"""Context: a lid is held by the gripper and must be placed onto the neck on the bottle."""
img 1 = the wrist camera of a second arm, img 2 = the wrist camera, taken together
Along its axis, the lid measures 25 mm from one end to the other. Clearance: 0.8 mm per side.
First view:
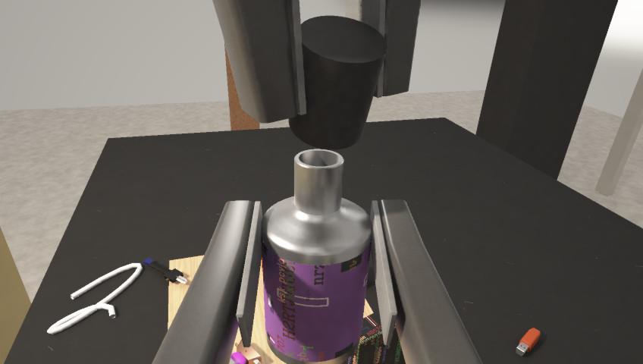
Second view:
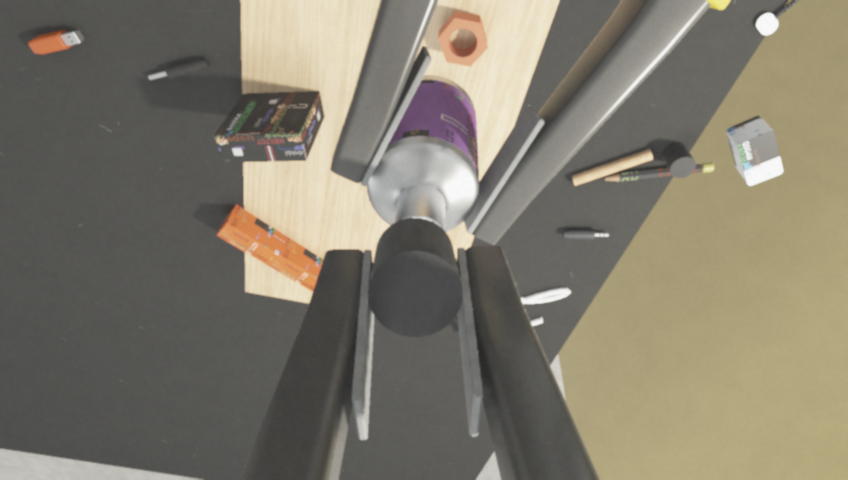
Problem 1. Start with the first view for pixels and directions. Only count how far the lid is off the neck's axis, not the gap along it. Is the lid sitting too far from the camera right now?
No
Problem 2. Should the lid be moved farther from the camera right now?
Yes
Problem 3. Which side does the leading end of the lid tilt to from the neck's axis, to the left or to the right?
Left
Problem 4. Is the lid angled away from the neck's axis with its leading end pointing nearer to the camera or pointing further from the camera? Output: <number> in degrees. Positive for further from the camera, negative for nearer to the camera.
21
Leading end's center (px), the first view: (326, 124)
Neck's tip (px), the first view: (319, 158)
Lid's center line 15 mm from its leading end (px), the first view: (335, 75)
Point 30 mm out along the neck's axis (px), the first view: (322, 46)
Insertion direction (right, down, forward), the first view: [-0.04, 0.88, 0.47]
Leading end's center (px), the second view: (414, 254)
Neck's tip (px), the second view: (418, 236)
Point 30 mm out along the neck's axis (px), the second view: (409, 319)
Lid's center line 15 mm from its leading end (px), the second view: (415, 277)
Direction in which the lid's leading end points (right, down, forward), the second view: [-0.03, -0.35, 0.94]
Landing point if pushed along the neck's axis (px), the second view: (417, 228)
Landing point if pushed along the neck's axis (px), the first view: (324, 161)
